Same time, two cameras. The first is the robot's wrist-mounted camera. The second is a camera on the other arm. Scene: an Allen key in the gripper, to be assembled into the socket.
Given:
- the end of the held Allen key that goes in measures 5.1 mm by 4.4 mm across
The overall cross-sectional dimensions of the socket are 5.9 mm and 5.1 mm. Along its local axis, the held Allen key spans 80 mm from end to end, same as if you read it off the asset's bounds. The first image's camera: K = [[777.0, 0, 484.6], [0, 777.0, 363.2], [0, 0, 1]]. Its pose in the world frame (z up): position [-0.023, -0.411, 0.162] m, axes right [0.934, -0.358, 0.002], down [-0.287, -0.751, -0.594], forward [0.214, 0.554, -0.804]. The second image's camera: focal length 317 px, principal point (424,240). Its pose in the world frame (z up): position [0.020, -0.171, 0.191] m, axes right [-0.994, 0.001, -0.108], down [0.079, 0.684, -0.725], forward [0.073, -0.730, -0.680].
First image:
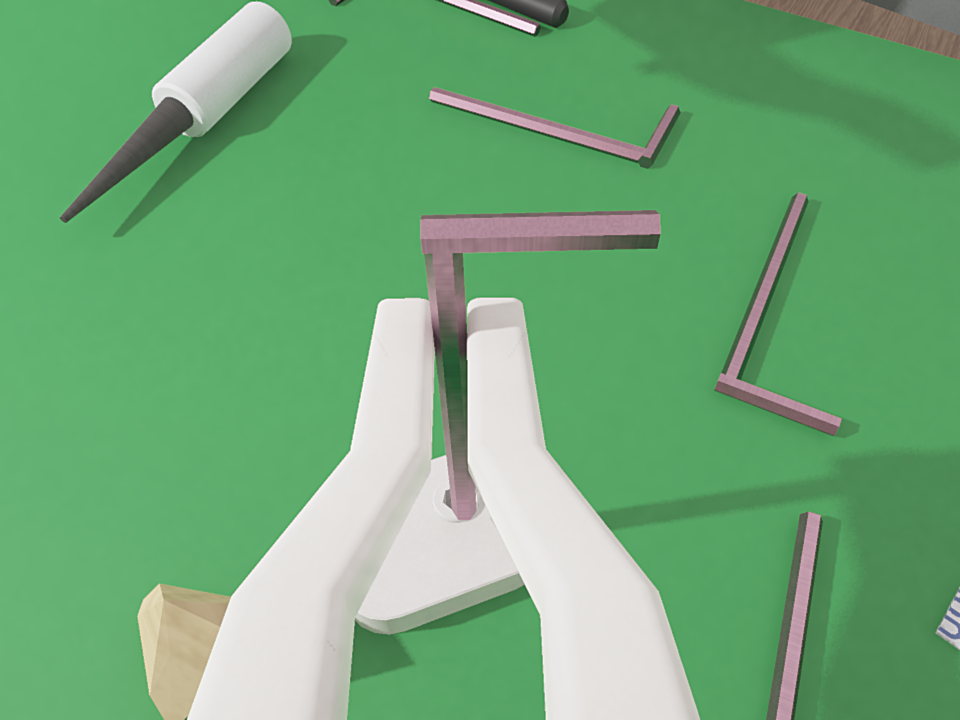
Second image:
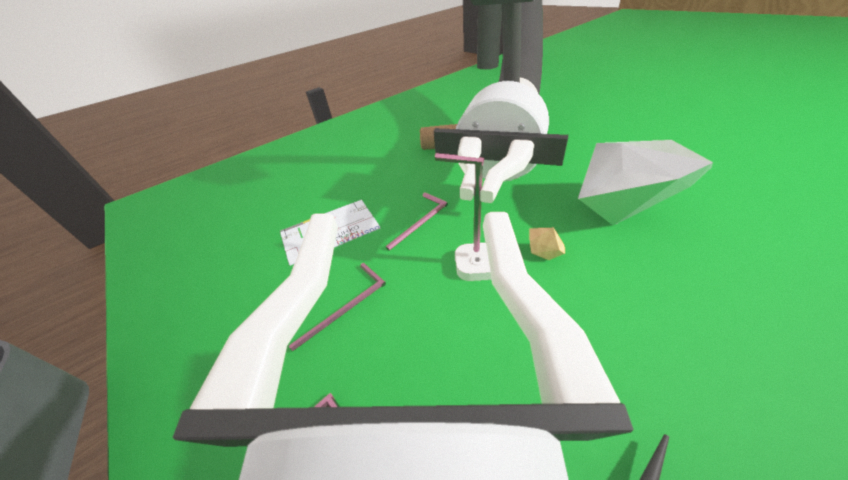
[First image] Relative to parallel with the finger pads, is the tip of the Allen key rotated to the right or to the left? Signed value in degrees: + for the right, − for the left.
1

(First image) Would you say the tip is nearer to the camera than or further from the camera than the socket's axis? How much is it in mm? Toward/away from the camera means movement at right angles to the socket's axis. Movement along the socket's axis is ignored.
Nearer, 5.1 mm

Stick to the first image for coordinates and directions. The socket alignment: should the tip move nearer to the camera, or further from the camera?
Further

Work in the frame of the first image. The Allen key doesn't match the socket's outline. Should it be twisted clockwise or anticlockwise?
anticlockwise

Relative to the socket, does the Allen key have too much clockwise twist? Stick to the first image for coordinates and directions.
Yes.

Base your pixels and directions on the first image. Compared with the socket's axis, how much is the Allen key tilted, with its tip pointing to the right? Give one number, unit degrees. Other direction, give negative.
1

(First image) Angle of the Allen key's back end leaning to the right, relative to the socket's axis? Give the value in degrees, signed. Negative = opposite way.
-1

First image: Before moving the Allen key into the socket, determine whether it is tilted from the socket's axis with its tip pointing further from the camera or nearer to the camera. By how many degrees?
Nearer, 1°

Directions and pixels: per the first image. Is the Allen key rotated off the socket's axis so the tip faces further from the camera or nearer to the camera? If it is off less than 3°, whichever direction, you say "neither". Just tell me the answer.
neither
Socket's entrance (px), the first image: (455,498)
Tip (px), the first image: (464,510)
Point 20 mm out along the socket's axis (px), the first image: (452,451)
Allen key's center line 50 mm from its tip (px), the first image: (452,364)
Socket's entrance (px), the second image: (477,259)
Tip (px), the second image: (476,250)
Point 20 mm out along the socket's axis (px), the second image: (477,240)
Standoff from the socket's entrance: 4.2 mm
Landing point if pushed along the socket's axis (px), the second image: (476,254)
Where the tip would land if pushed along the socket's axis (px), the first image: (464,519)
